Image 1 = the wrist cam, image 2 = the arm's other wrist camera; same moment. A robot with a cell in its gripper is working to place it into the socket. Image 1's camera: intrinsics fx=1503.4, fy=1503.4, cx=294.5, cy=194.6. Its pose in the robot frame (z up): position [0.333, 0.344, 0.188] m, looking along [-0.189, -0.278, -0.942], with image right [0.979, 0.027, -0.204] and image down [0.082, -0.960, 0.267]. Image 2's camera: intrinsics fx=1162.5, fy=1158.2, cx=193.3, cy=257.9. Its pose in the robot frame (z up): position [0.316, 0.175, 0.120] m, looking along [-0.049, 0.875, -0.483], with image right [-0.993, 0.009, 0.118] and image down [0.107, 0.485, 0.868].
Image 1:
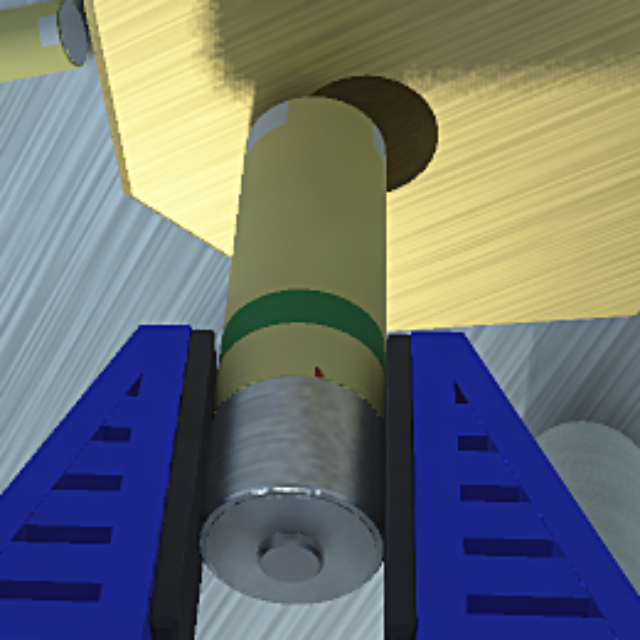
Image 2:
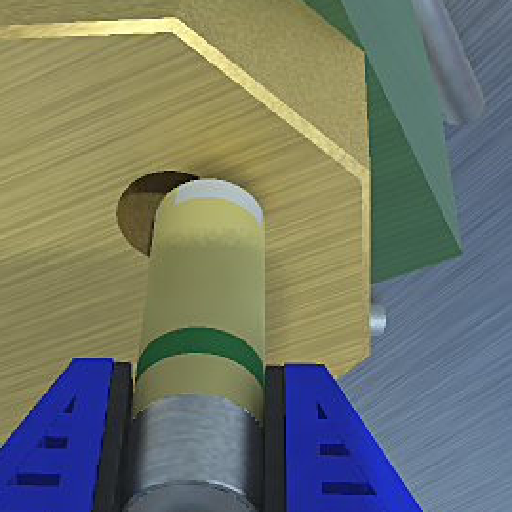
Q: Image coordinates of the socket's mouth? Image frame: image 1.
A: (363, 137)
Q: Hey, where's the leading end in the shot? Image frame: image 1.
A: (315, 152)
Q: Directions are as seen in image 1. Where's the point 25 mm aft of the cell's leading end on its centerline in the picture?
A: (305, 322)
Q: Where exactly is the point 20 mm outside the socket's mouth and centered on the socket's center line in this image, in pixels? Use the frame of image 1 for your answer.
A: (370, 267)
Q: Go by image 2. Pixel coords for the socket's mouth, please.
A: (173, 218)
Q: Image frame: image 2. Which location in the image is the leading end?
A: (209, 222)
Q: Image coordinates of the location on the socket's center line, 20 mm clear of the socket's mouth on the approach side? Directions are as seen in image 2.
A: (156, 317)
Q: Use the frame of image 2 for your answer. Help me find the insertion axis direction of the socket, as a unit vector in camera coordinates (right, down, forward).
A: [0.09, -0.62, 0.78]
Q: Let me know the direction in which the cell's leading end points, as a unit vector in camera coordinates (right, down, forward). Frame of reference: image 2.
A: [0.05, -0.62, 0.78]
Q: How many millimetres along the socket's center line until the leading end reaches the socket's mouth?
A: 1.5 mm
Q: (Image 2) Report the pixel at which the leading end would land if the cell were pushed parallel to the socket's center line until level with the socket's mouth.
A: (210, 215)
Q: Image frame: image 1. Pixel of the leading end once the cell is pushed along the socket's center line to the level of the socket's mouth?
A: (315, 143)
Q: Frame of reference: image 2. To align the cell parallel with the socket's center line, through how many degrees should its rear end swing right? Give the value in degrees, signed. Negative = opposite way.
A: -2
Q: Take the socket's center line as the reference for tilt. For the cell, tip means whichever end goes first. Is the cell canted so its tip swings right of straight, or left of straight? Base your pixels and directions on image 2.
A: Left
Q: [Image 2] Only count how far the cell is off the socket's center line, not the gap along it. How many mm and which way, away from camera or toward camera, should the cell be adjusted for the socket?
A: 1.4 mm away from the camera.
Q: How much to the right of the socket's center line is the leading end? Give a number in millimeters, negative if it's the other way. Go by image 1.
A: -5.0
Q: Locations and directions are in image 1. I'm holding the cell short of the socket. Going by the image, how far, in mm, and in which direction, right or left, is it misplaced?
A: 5.0 mm, left
